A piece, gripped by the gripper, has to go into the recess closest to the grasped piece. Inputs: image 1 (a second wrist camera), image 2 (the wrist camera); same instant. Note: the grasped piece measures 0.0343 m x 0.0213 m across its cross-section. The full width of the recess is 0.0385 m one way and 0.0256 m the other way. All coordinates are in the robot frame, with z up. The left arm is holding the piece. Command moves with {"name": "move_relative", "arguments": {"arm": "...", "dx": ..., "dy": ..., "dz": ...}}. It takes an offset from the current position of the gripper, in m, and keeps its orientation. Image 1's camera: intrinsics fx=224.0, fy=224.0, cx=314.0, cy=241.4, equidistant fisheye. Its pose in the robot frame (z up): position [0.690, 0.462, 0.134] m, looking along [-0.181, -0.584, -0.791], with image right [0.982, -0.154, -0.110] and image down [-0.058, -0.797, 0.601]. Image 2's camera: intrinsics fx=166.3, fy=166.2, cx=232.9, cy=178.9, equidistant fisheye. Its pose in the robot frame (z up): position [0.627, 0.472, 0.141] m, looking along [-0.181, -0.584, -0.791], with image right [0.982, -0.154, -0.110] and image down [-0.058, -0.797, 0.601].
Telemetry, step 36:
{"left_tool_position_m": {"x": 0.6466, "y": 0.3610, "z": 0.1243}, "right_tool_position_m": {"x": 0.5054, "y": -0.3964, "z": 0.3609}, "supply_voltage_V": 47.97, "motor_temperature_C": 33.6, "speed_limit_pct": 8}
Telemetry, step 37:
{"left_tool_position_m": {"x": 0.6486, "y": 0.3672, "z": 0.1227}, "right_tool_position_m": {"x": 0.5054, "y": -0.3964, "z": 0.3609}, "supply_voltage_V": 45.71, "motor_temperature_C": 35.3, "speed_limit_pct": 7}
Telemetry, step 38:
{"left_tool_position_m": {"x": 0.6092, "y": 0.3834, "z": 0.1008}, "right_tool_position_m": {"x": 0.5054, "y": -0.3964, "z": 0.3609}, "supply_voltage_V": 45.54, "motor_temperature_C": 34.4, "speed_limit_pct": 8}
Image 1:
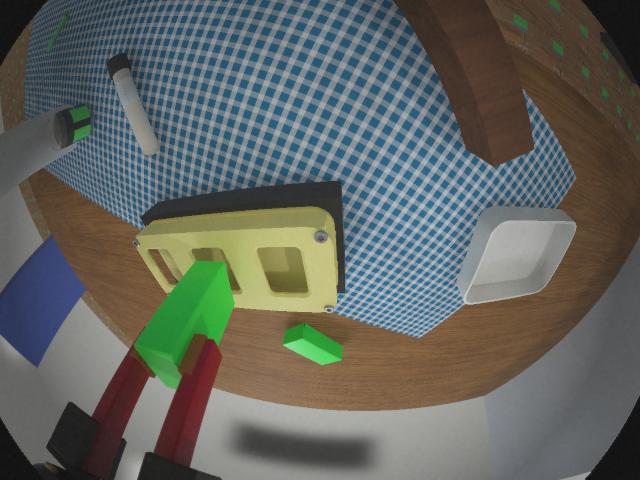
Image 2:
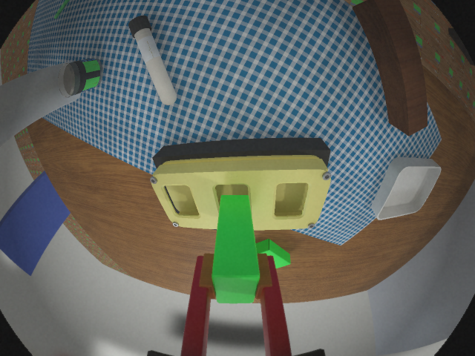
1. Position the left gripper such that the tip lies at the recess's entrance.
{"name": "move_relative", "arguments": {"arm": "left", "dx": -0.0013, "dy": 0.0038, "dz": -0.0063}}
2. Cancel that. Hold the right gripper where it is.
{"name": "move_relative", "arguments": {"arm": "right", "dx": 0.0000, "dy": 0.0000, "dz": 0.0000}}
